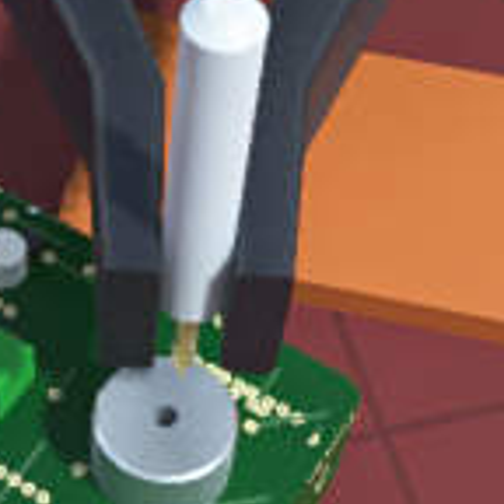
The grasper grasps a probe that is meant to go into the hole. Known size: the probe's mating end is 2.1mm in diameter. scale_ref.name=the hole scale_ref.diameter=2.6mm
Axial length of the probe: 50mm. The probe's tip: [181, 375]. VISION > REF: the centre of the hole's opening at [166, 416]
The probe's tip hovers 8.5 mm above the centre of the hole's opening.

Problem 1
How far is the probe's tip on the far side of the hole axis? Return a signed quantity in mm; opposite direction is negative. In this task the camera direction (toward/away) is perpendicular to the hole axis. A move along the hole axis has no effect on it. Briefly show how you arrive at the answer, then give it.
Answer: Bottom at [181, 375], hole at [166, 416]
Gap along the axis ≈ 8.5 mm
Pushed straight in, it lands at [175, 417]
Its miss has a component of 0.4 px nearer to the camera
Scale that way ≈ 8.19 px/mm
Offset = 0.4 / 8.19 = 0.0 mm
Final answer: 0.0
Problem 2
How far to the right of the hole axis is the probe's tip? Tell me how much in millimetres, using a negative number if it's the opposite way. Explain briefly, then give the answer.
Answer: Bottom at [181, 375], hole at [166, 416]
Gap along the axis ≈ 8.5 mm
Pushed straight in, it lands at [175, 417]
Its miss has a component of 9.9 px to the right
Scale that way ≈ 9.51 px/mm
Offset = 9.9 / 9.51 = 1.0 mm
Final answer: 1.0
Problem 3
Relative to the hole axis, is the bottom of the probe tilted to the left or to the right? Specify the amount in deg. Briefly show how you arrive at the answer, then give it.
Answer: Bottom at [181, 375]
50 mm back along its center line: [226, 6]
If it were straight, that would be at [226, 6]
The difference has a component of 0.0 px to the left
At about 14.11 px/mm, that's 0.0 / 14.11 = 0.0 mm
Its top leans asin(0.0 / 50) = 0° that way
Final answer: 0 degrees
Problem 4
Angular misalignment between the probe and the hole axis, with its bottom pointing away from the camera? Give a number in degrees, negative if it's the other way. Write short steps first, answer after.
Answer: If it were straight, the probe would be seen about 32° from end-on
It's seen about 32° from end-on
Its top leans 32 - 32 = 0°
Final answer: 0
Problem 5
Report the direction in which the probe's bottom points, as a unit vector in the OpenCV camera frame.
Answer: [0.01, 0.51, 0.86]
